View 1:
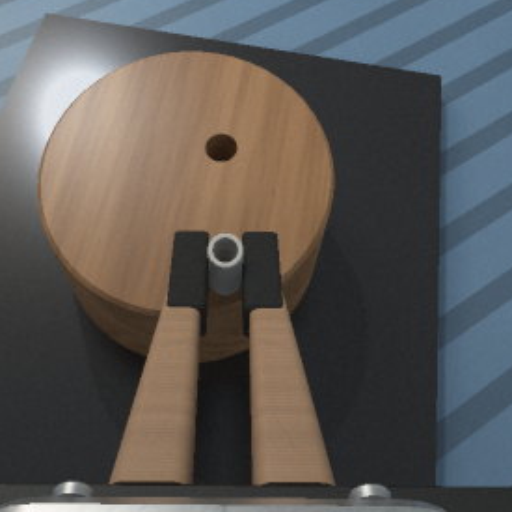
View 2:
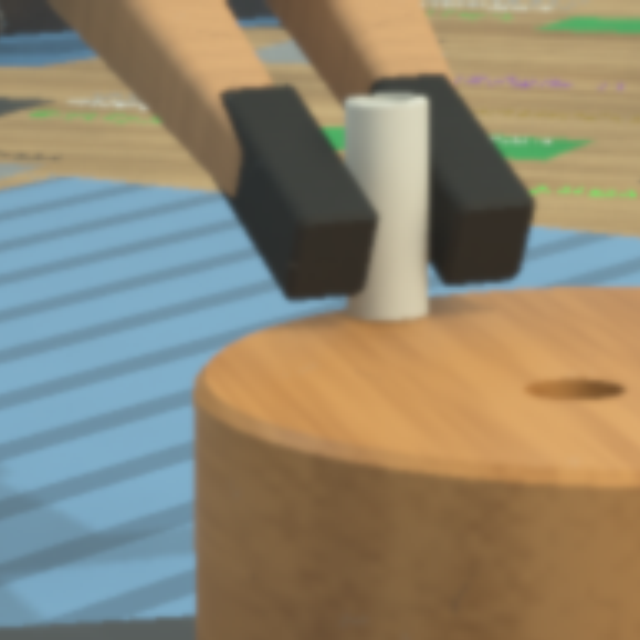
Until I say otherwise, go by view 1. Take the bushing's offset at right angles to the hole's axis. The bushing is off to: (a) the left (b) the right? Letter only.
b
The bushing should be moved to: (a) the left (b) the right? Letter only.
a
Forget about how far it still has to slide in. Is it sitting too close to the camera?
Yes
